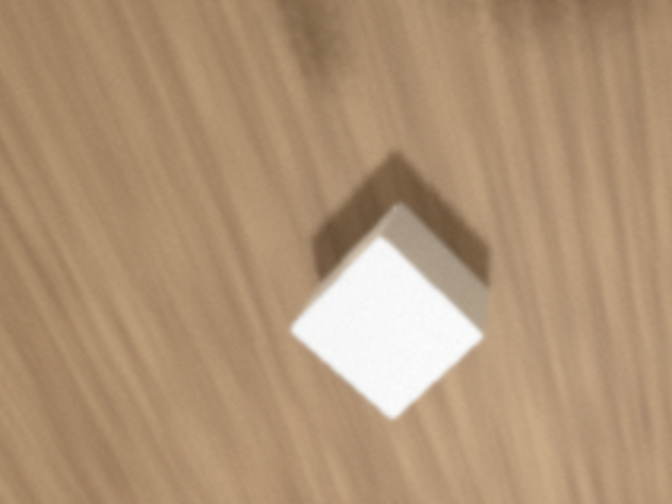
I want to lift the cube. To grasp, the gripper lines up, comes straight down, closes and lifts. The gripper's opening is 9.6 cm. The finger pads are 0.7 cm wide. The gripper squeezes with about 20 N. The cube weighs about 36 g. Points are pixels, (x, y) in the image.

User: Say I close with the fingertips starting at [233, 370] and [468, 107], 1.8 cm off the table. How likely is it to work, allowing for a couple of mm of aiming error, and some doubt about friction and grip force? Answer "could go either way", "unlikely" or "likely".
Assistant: could go either way
